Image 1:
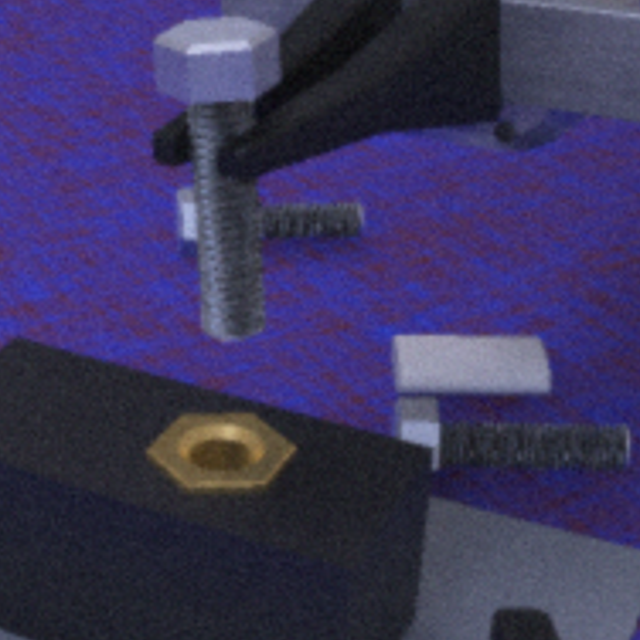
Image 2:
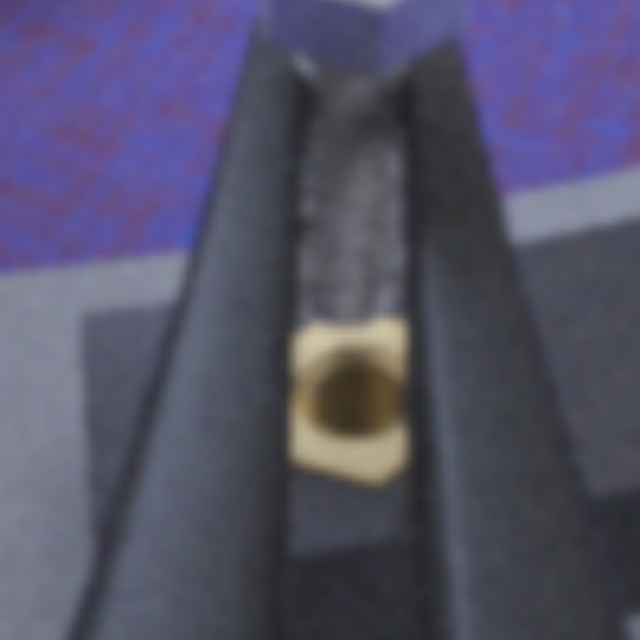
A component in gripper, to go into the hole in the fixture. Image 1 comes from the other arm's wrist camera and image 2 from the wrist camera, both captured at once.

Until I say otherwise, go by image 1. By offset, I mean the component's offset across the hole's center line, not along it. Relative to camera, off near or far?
Far
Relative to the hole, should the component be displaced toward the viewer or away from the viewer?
Toward the viewer
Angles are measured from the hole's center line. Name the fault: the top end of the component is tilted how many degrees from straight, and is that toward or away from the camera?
2.7 degrees away from the camera
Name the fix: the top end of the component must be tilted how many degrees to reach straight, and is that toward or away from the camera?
2.7 degrees toward the camera
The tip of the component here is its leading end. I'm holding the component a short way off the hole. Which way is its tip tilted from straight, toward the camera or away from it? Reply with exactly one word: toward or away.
toward
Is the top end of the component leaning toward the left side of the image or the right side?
Left side
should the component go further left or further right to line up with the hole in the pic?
further left
